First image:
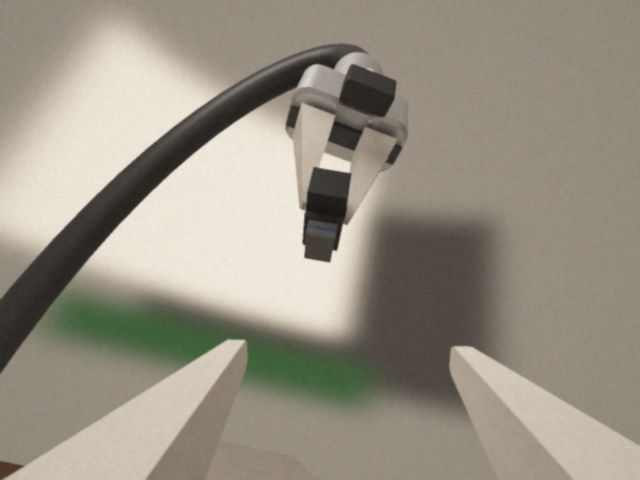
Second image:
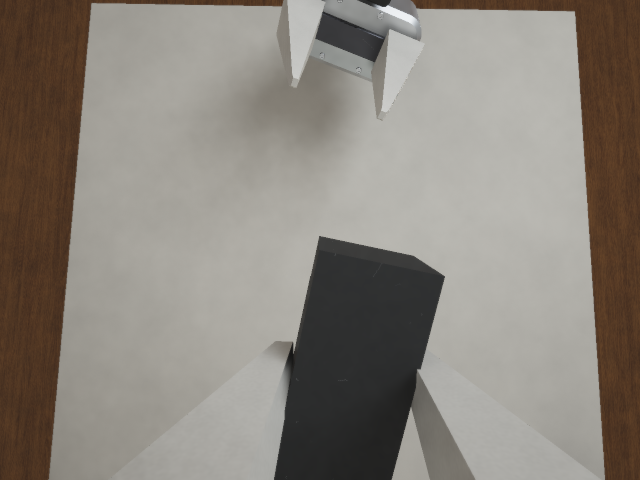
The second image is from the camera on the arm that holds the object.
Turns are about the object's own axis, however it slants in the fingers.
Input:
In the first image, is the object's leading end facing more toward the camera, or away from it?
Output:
Toward

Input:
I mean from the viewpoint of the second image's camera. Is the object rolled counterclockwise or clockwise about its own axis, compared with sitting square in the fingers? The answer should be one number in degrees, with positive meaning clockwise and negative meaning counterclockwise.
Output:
11

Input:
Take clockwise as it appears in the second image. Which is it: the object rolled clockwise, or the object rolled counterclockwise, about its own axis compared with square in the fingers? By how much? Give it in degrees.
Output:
Clockwise, 11 deg
